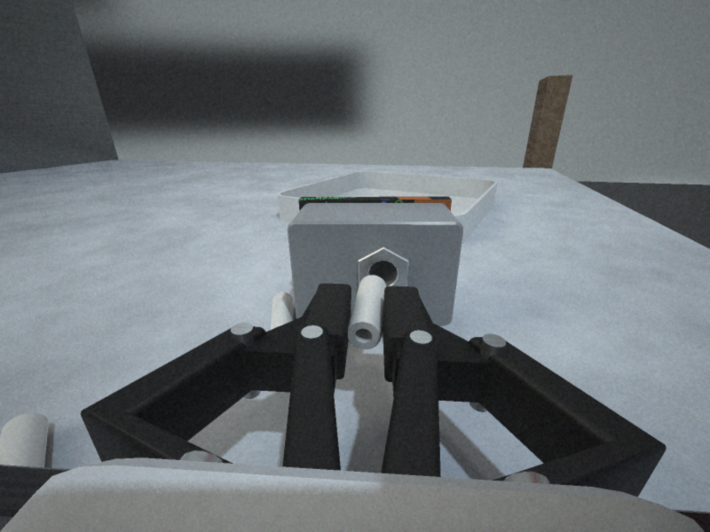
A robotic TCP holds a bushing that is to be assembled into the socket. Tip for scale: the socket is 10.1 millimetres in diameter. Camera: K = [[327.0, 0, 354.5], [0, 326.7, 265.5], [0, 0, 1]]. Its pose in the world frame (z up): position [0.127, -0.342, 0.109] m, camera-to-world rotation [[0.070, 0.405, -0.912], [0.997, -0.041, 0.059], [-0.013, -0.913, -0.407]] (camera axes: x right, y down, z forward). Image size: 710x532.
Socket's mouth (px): (383, 274)
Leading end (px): (372, 287)
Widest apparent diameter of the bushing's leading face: 27 px
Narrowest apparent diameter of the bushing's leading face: 24 px
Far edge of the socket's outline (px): (383, 287)
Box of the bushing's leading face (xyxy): [359, 275, 386, 299]
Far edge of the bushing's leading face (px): (373, 299)
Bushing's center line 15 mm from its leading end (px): (368, 311)
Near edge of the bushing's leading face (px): (372, 275)
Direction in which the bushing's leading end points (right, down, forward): [0.14, -0.40, 0.90]
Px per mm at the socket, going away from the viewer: 2.6
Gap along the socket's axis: 7.1 mm
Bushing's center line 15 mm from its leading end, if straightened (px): (372, 311)
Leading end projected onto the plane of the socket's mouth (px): (372, 278)
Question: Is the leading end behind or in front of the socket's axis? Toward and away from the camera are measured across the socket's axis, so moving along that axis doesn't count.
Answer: Behind
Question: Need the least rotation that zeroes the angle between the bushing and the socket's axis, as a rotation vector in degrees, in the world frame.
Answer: [0, 0, 5]
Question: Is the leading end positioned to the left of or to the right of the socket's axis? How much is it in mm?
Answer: 3.6 mm left
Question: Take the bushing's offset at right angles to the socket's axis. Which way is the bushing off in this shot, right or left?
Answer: It's off to the left.
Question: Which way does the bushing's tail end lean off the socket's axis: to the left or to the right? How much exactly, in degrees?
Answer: 5° left
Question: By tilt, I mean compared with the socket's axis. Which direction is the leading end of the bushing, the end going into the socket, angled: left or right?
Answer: right
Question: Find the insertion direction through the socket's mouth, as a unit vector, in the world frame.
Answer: [-0.99, 0.12, 0.00]
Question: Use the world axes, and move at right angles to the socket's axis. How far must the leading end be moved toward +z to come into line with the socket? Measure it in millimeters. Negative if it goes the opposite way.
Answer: 1.5
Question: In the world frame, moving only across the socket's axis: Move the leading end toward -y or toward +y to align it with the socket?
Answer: +y
